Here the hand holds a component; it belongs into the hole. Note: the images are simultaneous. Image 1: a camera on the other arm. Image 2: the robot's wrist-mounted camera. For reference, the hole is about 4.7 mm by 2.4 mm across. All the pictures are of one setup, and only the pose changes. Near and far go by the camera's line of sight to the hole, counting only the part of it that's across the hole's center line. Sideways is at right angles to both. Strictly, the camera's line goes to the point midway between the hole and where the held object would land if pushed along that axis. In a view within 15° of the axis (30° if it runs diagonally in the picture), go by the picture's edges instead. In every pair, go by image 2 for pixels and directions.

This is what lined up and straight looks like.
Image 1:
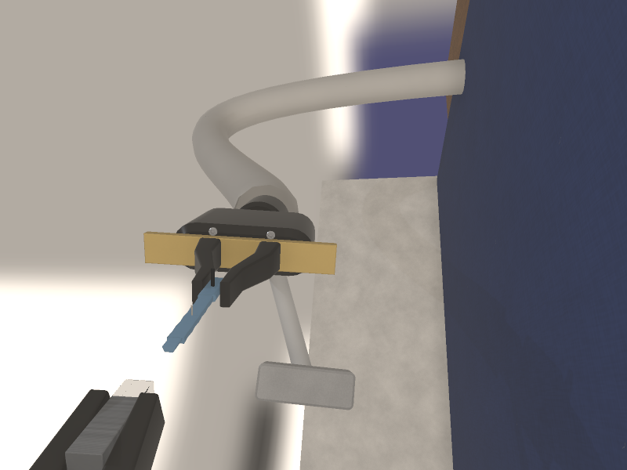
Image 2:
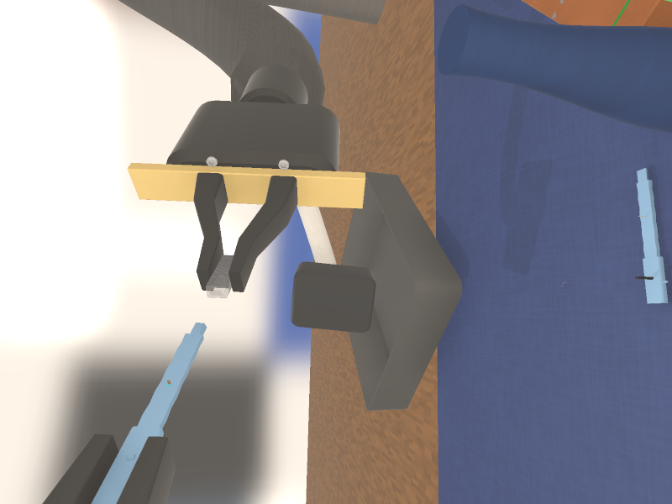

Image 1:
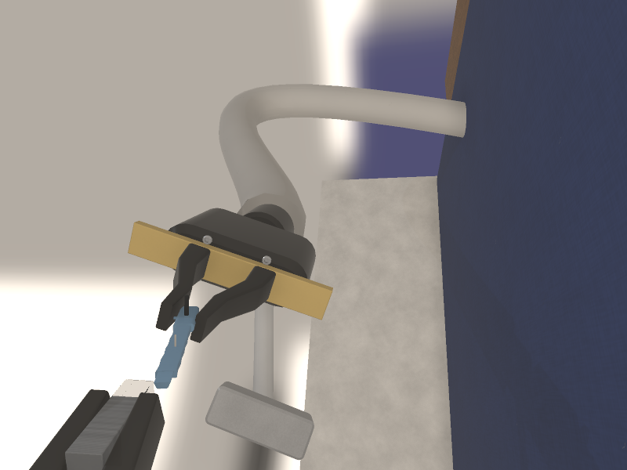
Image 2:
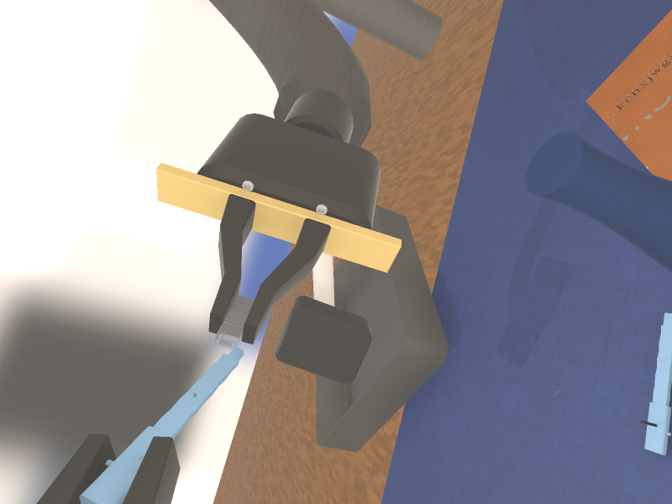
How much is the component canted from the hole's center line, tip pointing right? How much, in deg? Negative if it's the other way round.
12.9
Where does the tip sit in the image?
(239, 350)
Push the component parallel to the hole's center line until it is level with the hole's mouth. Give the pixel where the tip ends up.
(240, 347)

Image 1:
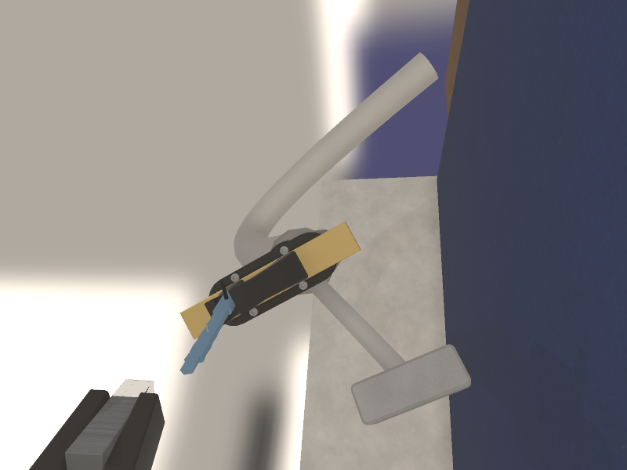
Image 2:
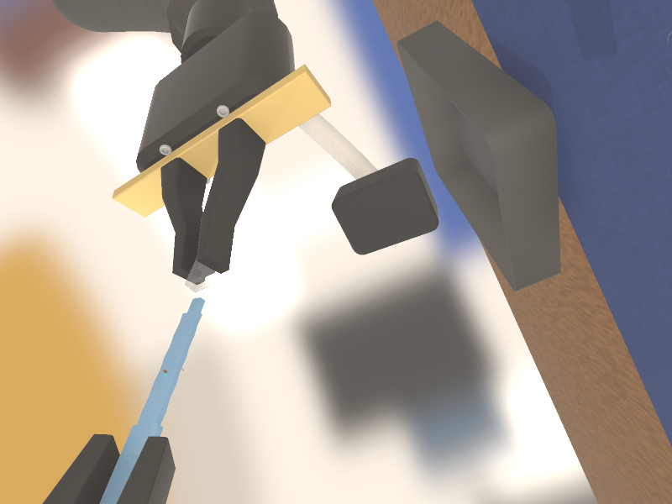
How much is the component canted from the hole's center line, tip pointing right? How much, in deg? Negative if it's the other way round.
0.0
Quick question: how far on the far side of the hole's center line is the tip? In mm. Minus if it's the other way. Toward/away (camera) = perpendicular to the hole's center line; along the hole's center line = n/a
-8.2
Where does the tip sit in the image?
(198, 299)
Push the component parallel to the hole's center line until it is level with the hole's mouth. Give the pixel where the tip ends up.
(208, 272)

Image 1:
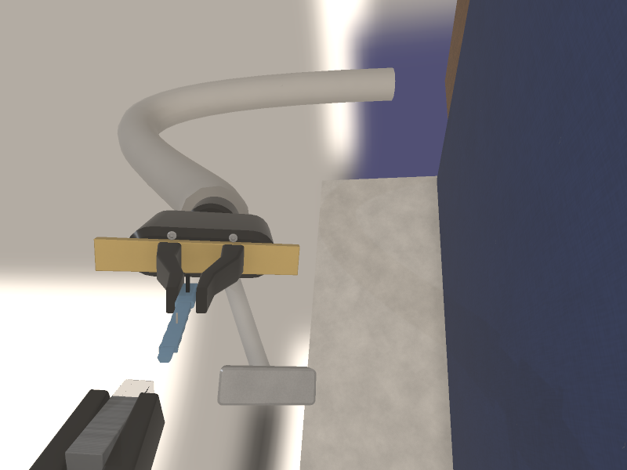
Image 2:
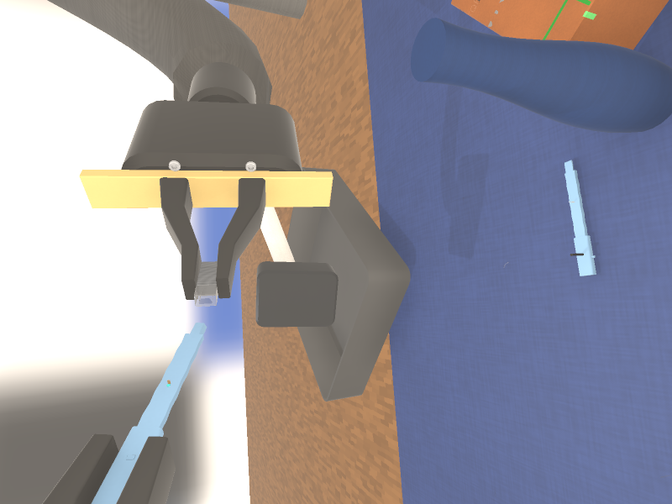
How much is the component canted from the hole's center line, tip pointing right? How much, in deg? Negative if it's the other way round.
11.1
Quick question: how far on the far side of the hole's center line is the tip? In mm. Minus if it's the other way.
-1.4
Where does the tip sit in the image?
(200, 324)
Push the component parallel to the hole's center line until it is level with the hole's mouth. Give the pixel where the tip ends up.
(204, 297)

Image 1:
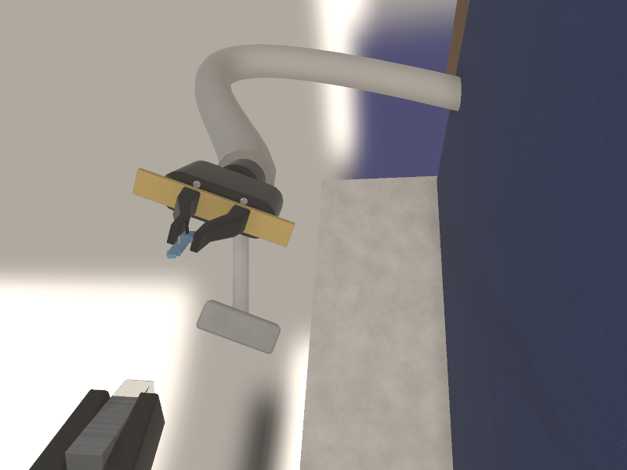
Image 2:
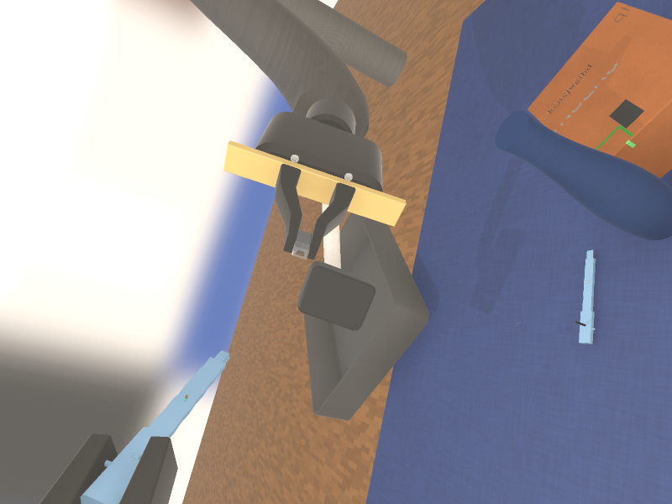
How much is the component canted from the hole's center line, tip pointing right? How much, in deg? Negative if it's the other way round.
11.4
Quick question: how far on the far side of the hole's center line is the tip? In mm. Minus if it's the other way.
13.6
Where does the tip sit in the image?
(224, 353)
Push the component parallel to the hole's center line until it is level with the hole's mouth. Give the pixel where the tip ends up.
(257, 268)

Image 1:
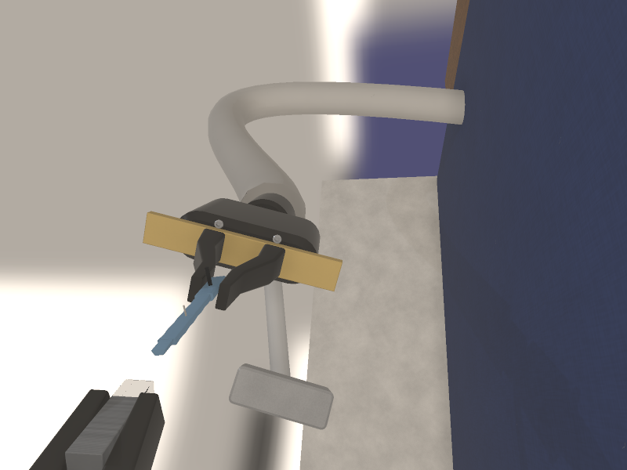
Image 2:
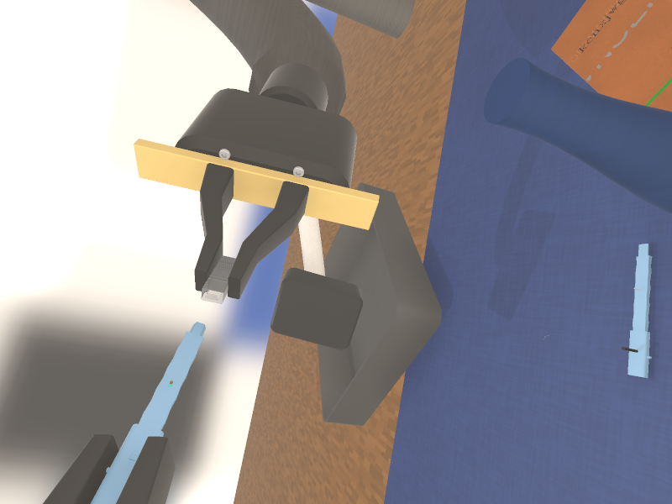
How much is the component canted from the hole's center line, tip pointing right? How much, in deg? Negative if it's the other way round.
-1.4
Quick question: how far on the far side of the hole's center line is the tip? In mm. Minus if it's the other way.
3.2
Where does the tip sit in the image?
(200, 324)
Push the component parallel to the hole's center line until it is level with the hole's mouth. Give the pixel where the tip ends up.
(211, 304)
